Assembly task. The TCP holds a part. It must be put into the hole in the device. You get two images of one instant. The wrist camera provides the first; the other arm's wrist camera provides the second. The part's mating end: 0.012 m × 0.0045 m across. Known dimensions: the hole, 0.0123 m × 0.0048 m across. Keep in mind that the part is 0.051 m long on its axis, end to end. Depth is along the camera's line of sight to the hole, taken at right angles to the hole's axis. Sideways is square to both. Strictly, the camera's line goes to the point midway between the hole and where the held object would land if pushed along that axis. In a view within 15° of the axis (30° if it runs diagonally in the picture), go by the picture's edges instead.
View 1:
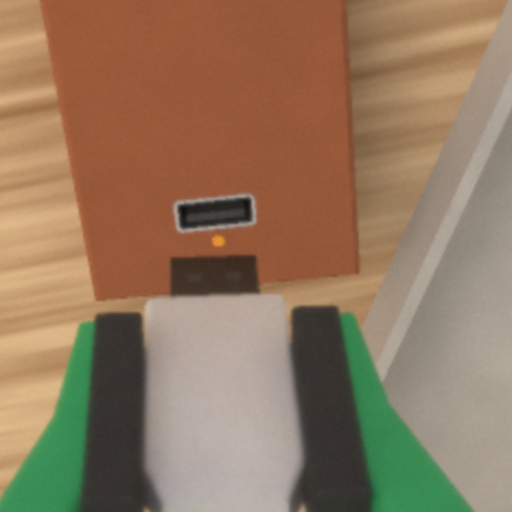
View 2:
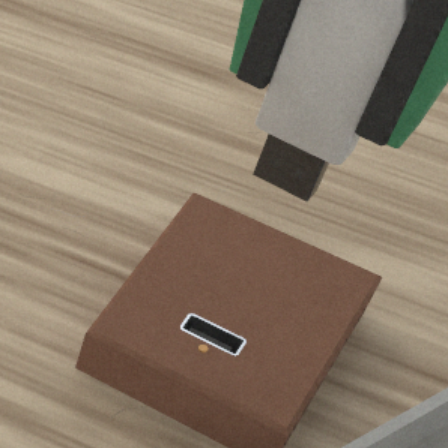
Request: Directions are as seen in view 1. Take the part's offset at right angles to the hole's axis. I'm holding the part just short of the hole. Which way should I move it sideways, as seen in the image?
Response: Right.
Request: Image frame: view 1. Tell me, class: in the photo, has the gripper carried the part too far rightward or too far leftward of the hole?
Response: It has carried it too far leftward.
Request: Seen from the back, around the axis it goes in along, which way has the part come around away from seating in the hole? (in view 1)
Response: Clockwise
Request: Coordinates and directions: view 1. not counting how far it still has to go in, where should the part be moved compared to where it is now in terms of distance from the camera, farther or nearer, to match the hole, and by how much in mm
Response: farther, 11.6 mm
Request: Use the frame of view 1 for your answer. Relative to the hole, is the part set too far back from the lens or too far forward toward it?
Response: Too far forward toward the lens, 11.6 mm.
